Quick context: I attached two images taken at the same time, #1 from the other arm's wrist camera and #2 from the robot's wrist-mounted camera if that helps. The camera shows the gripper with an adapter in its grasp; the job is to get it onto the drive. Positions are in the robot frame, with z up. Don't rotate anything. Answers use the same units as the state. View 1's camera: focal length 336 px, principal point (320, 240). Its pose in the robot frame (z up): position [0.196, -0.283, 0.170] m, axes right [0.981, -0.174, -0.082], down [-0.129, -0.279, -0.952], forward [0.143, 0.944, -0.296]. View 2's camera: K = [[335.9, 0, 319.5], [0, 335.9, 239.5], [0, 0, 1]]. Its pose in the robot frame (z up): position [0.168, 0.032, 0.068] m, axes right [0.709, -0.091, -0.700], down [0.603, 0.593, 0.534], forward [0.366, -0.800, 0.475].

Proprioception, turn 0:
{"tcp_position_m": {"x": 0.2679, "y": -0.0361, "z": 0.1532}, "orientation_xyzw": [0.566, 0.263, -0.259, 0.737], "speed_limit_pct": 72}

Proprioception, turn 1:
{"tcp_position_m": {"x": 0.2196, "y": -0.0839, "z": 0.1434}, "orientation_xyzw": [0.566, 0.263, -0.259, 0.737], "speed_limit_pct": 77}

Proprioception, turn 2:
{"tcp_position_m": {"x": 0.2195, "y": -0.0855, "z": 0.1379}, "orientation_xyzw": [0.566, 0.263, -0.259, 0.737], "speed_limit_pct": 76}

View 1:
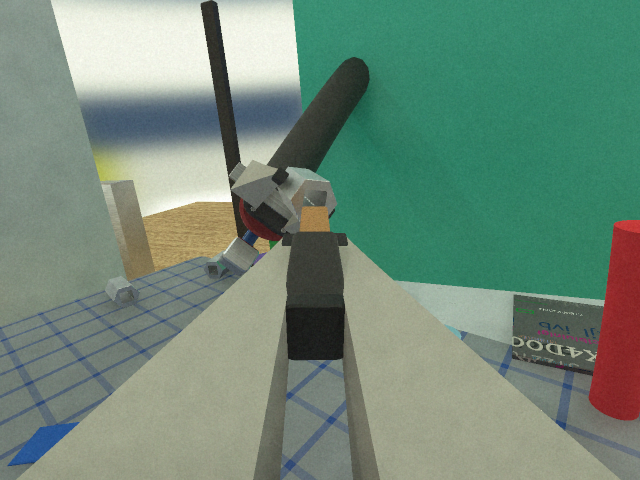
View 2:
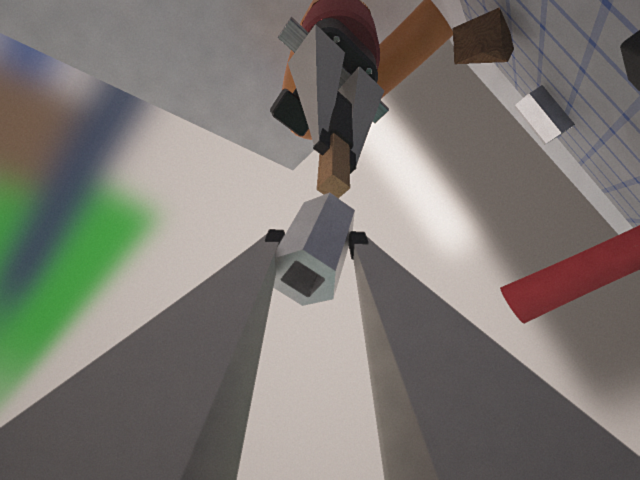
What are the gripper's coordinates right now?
{"x": 0.2195, "y": -0.0855, "z": 0.1379}
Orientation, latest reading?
[0.566, 0.263, -0.259, 0.737]
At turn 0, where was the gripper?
{"x": 0.2679, "y": -0.0361, "z": 0.1532}
